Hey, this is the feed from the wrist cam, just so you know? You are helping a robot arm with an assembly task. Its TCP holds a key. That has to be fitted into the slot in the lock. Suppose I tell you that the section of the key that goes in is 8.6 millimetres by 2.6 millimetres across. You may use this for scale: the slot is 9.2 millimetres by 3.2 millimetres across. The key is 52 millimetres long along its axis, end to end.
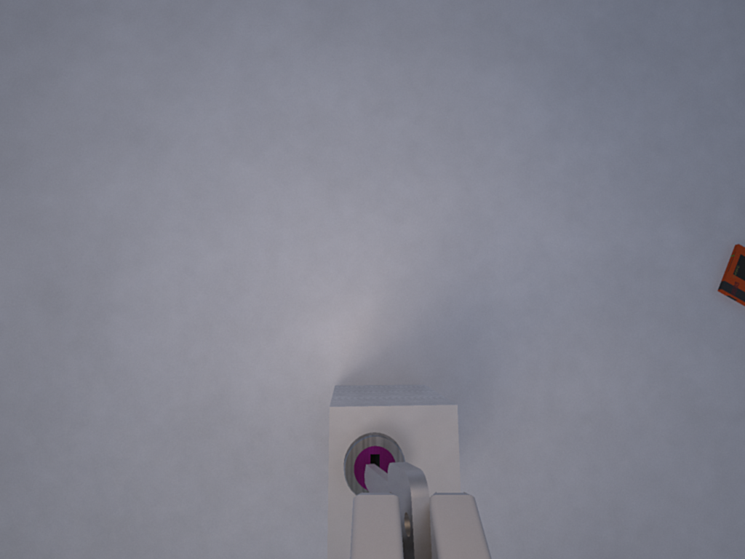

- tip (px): (368, 477)
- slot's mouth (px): (375, 468)
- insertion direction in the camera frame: [-0.07, 0.15, 0.99]
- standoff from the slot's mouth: 9.0 mm
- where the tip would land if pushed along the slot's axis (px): (367, 467)
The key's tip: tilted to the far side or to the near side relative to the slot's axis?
far side
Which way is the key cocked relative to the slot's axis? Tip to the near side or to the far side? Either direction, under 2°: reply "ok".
far side
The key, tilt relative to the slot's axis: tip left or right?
left
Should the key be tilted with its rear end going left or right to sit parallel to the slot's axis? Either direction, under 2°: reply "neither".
left
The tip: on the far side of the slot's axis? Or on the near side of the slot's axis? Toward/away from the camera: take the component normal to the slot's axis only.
near side
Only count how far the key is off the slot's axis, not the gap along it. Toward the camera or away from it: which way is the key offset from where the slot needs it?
Toward
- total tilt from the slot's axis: 13°
